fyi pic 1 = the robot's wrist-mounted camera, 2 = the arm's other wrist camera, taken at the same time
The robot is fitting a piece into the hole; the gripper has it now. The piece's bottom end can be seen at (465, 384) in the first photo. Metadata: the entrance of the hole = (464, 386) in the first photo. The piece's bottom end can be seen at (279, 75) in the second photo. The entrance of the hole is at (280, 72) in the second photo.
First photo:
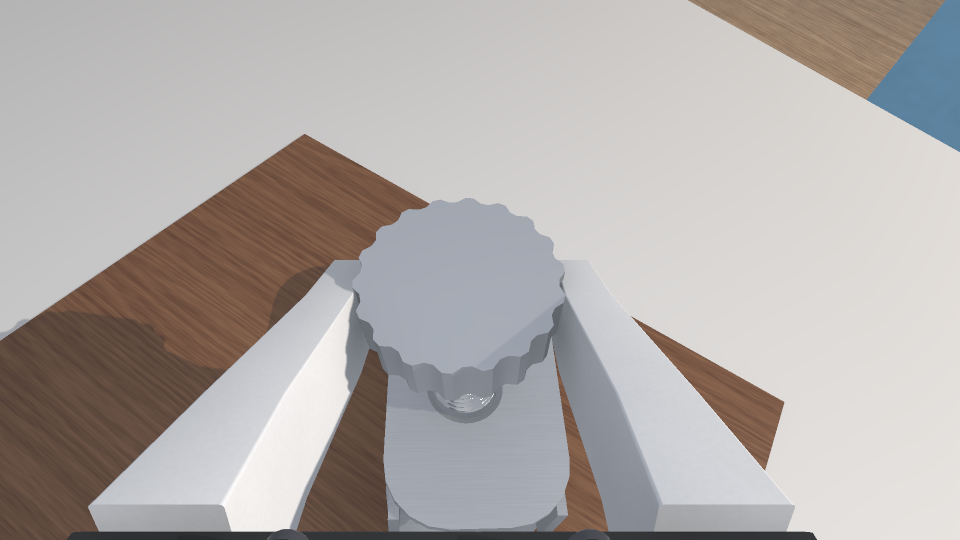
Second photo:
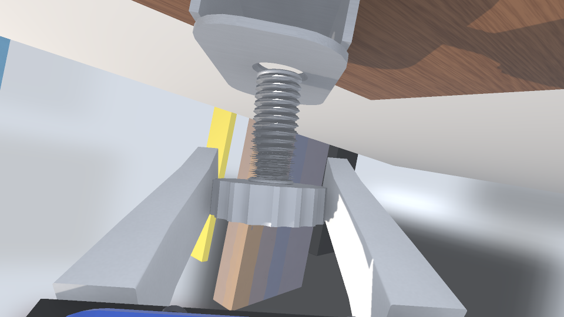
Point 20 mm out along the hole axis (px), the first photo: (471, 356)
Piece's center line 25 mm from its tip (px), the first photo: (463, 347)
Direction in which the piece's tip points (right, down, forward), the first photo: [0.00, 0.58, 0.81]
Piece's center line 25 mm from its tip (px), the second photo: (274, 133)
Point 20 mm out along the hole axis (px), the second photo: (270, 118)
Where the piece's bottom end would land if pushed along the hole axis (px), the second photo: (280, 72)
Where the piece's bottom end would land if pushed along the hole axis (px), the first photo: (464, 386)

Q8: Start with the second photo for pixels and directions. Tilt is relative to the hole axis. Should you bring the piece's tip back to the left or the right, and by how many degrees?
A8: The right, 7°

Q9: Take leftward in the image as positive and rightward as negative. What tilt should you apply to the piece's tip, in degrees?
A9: -7°

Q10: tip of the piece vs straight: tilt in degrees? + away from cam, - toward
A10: +2°

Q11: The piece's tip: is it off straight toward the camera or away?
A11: Away, by 2°.
